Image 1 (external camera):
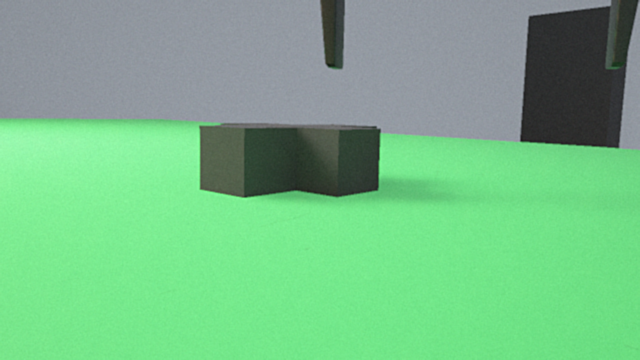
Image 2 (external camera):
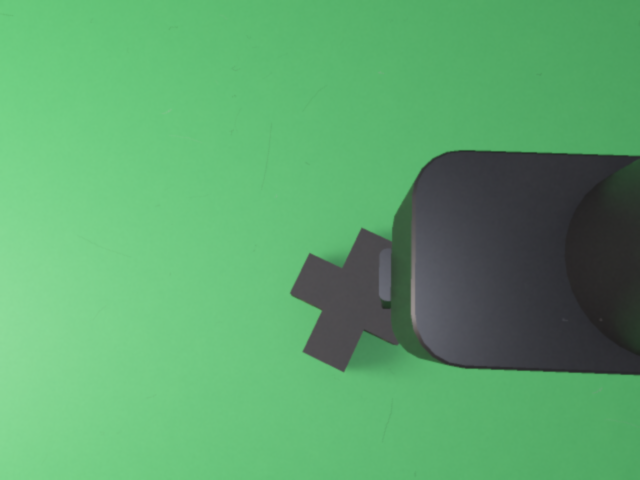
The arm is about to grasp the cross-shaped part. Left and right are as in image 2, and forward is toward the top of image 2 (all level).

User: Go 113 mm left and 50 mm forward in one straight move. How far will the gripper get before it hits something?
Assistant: All the way
